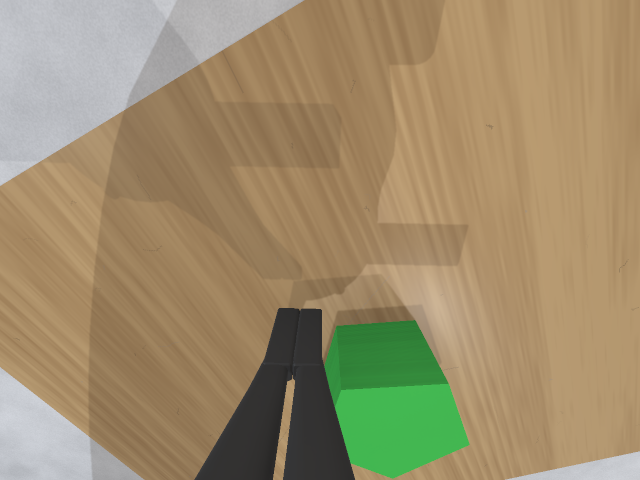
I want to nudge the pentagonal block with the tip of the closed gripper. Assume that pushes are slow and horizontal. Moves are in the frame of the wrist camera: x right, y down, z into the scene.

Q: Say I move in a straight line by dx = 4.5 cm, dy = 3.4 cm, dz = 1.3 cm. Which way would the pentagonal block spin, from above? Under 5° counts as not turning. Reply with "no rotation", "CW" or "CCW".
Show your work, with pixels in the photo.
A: The push goes from (300, 315) to (397, 378).
In the photo, it goes mostly right.
The center of mass is at (383, 393). Projected to the push's height, it's at (382, 389).
The push's line passes above the center of mass.
Pushing right, above the center of mass, turns it clockwise.
Answer: CW
